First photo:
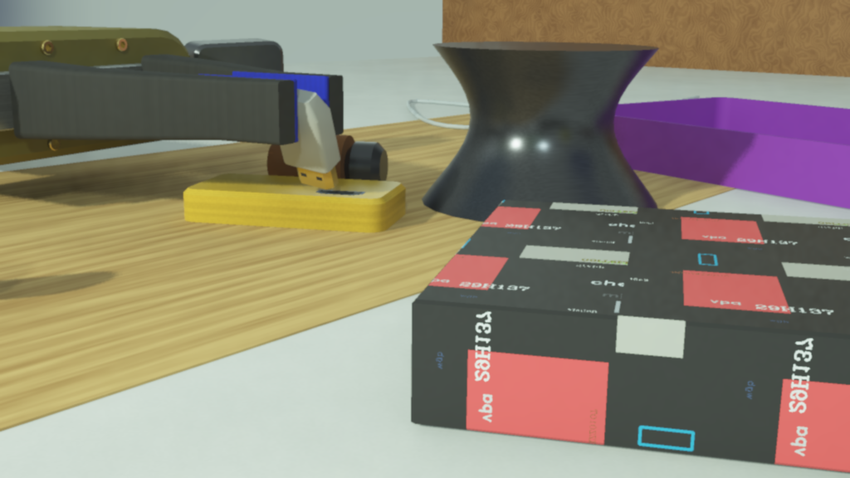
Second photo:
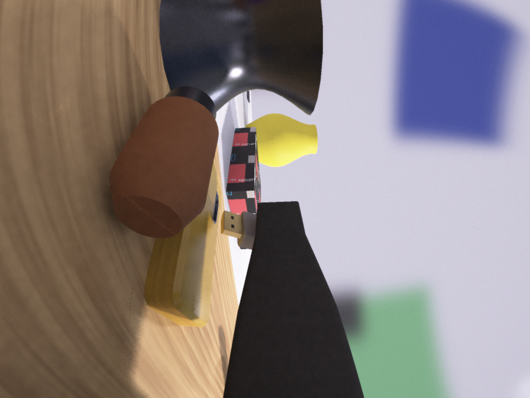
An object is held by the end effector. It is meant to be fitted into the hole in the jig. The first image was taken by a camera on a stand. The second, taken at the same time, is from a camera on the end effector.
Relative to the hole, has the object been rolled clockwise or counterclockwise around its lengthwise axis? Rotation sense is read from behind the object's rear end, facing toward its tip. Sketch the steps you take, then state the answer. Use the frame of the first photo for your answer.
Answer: Across its tip, its midline runs from (300, 178) to (335, 187)
Matched to the hole, that would run from (297, 182) to (337, 183)
So it's rolled about 17° clockwise
=> Clockwise

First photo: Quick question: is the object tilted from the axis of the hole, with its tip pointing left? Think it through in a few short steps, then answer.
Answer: Tip at (317, 182)
30 mm back along its center line: (300, 108)
If it were straight, that would be at (316, 92)
The difference has a component of 15.5 px left
At about 3.14 px/mm, that's 15.5 / 3.14 = 4.9 mm
Its rear end leans asin(4.9 / 30) = 9° that way, so its tip points right
=> No

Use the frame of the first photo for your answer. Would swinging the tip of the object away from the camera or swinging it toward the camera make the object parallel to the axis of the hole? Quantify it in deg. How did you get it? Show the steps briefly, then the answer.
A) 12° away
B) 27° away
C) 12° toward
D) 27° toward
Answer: If it were straight, the object would be seen about 80° from end-on
It's seen about 53° from end-on
Its rear end leans 80 - 53 = 27° toward the camera, so its tip points away from the camera
=> D
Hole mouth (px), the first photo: (339, 192)
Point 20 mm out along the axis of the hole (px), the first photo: (339, 133)
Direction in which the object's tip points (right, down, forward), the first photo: [0.11, 0.74, 0.66]
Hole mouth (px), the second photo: (216, 208)
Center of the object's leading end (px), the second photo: (222, 222)
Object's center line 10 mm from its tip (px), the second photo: (242, 228)
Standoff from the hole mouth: 3.3 mm
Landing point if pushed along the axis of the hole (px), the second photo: (215, 223)
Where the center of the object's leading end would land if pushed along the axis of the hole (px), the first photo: (317, 192)

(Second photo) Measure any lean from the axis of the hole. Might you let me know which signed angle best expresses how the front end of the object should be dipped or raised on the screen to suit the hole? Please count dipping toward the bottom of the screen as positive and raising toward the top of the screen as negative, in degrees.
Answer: +17°

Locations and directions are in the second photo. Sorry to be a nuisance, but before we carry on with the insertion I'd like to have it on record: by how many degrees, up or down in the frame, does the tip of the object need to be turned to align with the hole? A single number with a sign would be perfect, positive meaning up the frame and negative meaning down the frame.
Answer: -17°
